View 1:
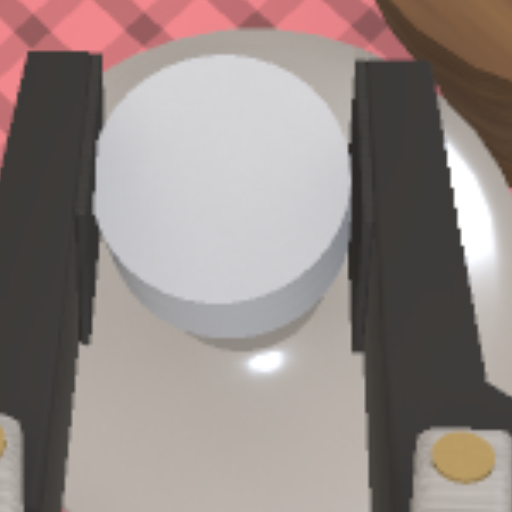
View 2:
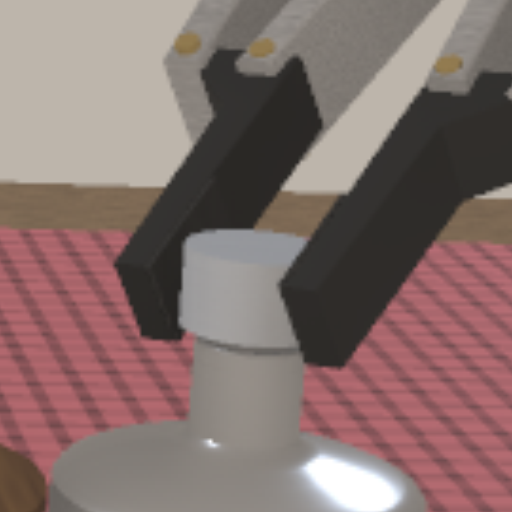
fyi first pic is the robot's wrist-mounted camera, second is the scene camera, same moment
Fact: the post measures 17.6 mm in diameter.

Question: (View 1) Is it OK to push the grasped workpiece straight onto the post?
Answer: Yes. It's lined up and straight, so guide it straight on.
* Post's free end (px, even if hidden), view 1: [231, 224]
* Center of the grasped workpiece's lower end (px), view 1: [229, 219]
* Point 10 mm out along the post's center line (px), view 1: [222, 192]
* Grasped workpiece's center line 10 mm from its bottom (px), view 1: [222, 187]
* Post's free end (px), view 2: [250, 339]
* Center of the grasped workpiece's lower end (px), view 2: [252, 328]
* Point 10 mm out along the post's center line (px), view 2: [256, 277]
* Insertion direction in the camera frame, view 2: [-0.07, 0.98, 0.17]
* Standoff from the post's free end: 2 mm
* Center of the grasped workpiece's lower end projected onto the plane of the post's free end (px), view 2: [251, 339]
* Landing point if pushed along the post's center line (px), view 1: [231, 225]
